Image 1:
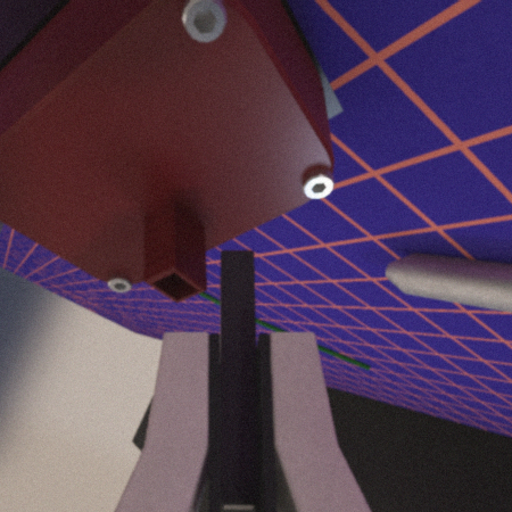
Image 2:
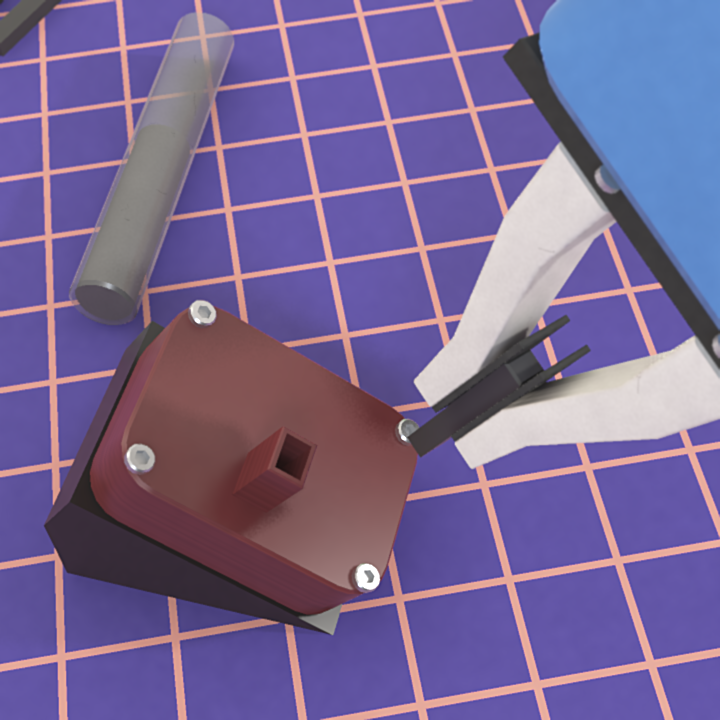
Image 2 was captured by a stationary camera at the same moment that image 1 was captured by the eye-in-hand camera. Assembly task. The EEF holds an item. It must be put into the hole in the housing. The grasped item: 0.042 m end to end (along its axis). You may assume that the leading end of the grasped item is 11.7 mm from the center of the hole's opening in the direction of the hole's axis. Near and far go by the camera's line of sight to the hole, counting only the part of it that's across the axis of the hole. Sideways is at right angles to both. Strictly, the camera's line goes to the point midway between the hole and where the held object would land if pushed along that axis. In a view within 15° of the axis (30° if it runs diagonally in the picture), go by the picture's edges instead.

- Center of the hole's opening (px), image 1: (176,287)
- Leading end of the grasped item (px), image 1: (236,262)
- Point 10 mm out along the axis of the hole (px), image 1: (176,325)
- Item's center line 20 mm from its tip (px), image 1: (237,369)
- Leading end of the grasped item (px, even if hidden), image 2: (424,440)
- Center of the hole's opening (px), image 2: (293,456)
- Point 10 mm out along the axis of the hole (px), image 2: (315,441)
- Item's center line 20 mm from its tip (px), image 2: (469,407)
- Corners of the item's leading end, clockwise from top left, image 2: (408,439), (429,426), (440,442), (419,455)
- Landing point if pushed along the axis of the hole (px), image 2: (397,457)
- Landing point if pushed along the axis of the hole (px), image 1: (233,207)

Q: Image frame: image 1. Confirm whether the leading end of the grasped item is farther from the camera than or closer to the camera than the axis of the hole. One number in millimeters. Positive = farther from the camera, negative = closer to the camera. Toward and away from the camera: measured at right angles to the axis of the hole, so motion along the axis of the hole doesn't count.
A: -24.9

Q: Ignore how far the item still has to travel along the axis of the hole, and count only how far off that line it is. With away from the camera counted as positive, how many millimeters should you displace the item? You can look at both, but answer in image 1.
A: 24.9 mm

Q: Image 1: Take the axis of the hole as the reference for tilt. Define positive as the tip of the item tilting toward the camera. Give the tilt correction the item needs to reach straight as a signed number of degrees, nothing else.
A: -3

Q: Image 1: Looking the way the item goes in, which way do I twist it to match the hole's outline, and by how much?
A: Counterclockwise, 35°

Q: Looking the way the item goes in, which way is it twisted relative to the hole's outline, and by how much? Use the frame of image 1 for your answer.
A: Clockwise, 35°
